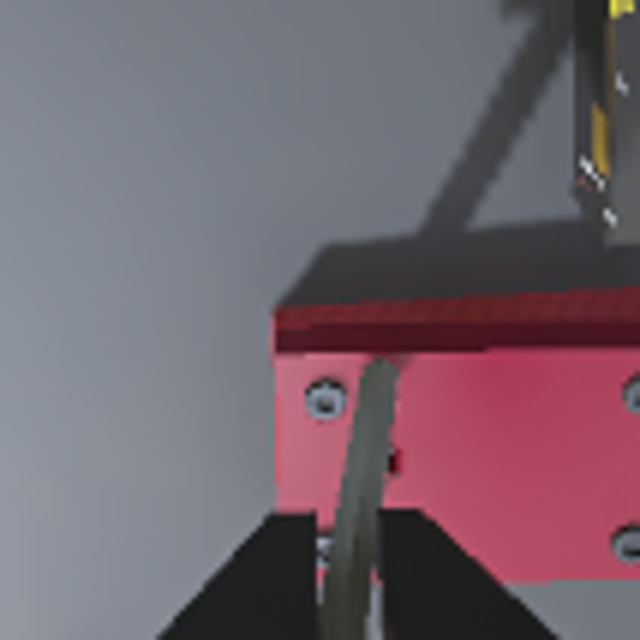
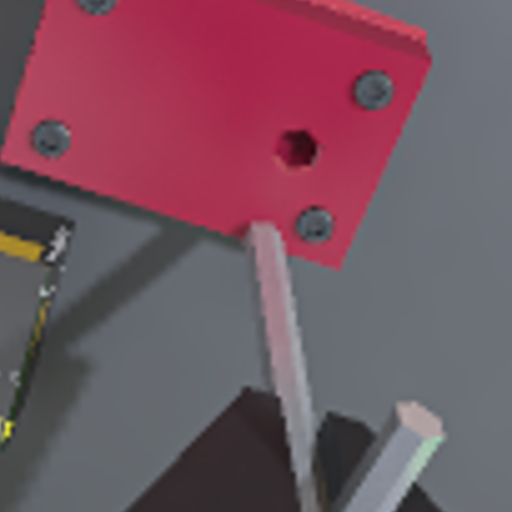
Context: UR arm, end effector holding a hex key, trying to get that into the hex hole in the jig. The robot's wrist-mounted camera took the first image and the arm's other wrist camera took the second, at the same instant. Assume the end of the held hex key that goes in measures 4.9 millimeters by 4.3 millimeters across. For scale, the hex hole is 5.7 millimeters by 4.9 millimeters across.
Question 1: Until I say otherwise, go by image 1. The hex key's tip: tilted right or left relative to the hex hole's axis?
Right
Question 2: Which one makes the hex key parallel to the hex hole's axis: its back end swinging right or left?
Right
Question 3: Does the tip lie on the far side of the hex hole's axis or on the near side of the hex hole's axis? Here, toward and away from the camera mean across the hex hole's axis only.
Near side
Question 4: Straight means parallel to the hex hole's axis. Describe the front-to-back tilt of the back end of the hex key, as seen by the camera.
Leaning toward the camera
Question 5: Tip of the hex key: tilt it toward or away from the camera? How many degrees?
Toward, 4°
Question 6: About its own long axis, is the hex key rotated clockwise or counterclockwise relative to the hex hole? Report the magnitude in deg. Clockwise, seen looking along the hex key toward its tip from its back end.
Can't tell exactly from this view: probably between 17 deg clockwise and 16 deg counterclockwise. I'd look again from closer, or from another side.
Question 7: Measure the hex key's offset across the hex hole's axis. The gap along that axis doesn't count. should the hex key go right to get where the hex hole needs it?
no
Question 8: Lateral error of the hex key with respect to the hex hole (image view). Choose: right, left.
Right
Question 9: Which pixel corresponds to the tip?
(380, 377)
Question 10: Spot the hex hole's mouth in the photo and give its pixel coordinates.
(377, 462)
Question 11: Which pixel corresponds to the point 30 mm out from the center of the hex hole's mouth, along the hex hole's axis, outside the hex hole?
(390, 615)
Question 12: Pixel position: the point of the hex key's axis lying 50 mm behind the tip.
(343, 617)
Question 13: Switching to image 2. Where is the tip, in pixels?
(262, 236)
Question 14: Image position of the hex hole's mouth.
(296, 151)
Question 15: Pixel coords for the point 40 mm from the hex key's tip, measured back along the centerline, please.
(293, 438)
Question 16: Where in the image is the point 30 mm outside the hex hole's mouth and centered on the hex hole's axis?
(303, 264)
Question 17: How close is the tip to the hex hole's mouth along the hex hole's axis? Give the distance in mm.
1.7 mm
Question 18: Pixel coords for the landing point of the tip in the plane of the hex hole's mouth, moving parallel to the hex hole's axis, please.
(262, 230)
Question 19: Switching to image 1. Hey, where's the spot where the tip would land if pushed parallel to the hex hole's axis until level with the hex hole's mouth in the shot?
(379, 370)
